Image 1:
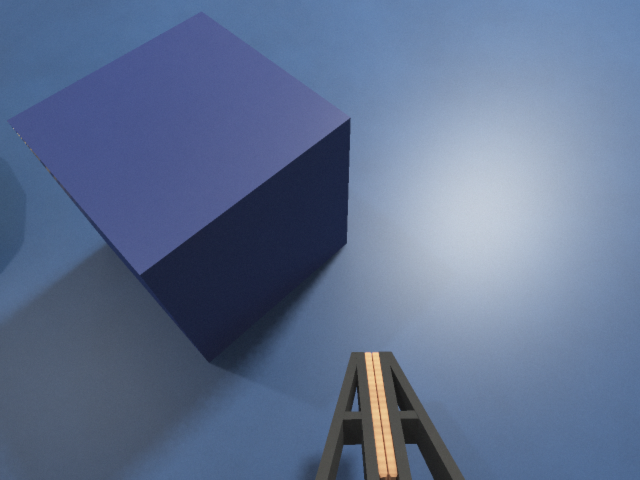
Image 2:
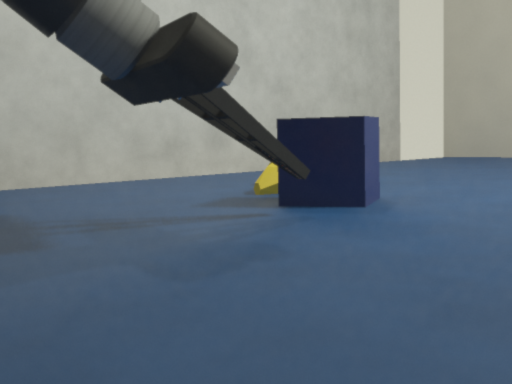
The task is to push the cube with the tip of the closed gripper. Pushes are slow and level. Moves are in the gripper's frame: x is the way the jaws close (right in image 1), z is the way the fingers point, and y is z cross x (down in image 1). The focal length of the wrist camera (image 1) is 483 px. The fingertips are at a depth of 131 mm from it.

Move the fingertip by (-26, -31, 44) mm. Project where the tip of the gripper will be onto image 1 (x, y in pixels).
(282, 203)

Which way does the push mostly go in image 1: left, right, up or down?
up

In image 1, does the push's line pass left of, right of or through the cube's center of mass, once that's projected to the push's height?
Right of it

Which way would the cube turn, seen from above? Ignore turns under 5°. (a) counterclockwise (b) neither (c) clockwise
a
